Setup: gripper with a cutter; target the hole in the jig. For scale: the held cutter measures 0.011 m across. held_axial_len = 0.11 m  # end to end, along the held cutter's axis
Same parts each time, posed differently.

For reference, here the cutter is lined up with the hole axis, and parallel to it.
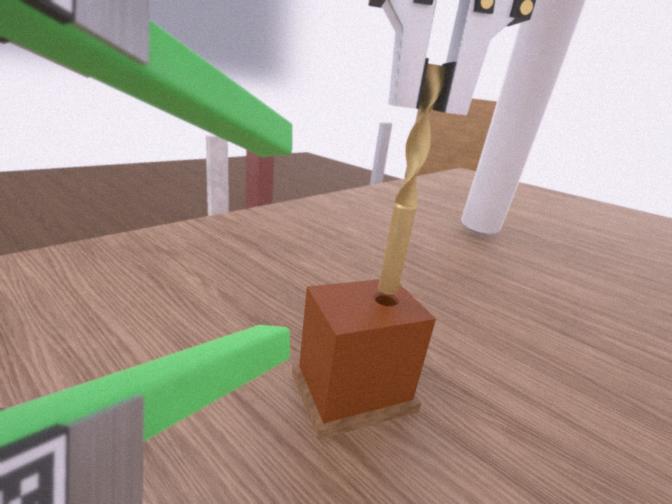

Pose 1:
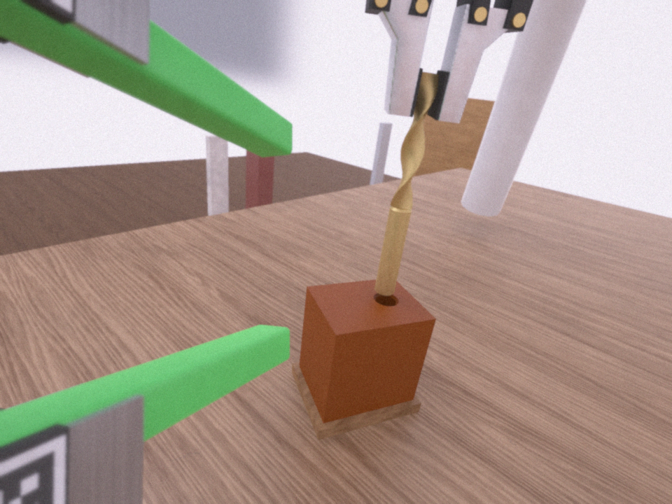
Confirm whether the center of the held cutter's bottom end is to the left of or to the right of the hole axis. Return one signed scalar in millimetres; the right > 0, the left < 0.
-2

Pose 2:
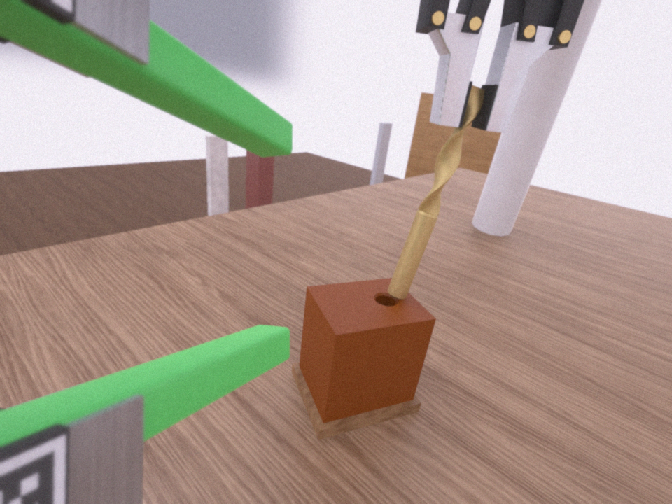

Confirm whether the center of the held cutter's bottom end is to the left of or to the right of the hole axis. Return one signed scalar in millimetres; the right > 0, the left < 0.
5

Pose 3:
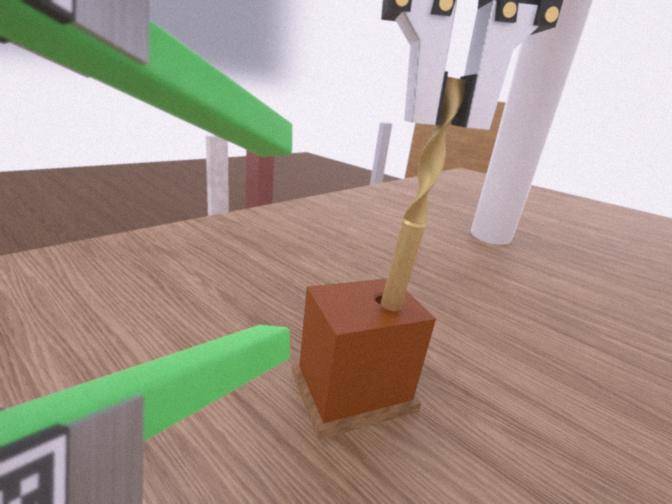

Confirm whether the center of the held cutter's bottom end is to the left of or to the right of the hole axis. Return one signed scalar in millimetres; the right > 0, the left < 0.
3

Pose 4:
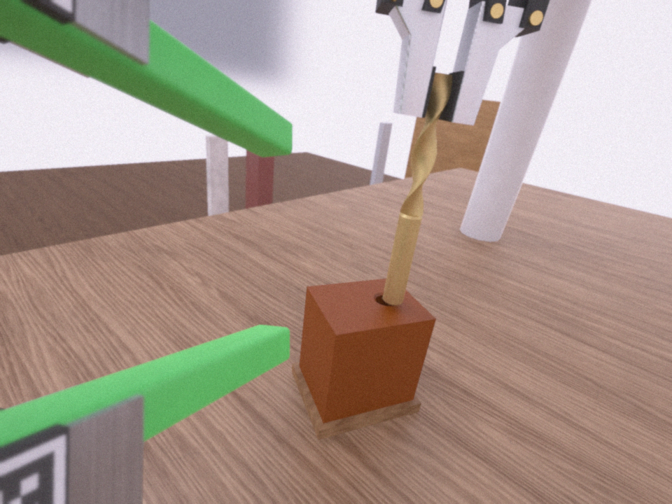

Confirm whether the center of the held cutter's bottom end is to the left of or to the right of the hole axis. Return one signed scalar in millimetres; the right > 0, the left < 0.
3

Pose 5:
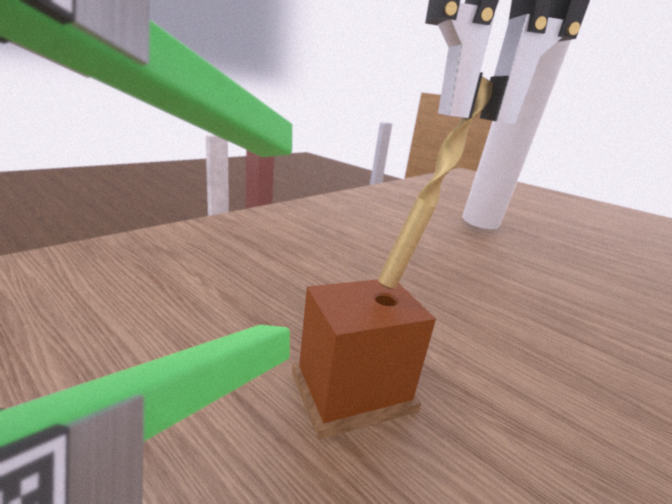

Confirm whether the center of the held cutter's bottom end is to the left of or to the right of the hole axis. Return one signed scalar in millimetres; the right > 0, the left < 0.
-2

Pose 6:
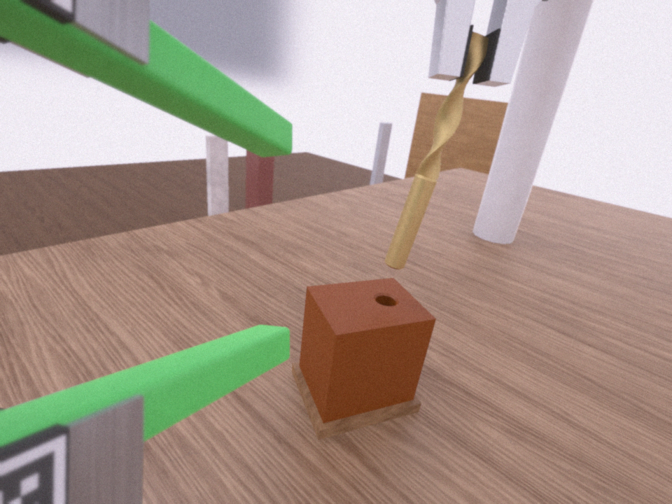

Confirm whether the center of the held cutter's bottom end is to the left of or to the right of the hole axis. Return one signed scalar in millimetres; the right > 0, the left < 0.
0

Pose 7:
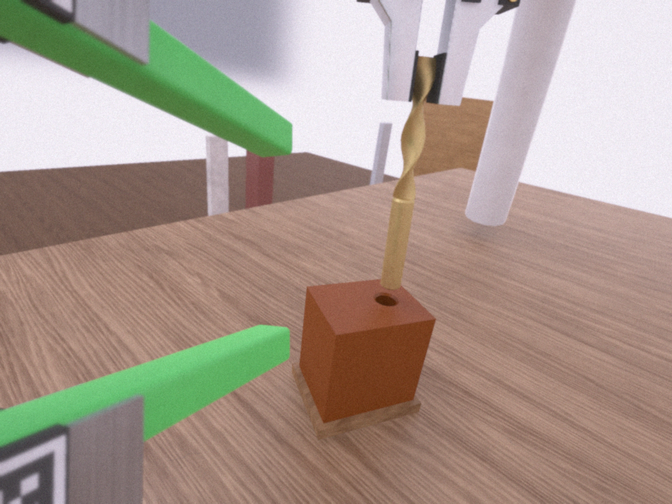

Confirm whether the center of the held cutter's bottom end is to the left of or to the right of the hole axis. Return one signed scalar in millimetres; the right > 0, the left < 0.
1
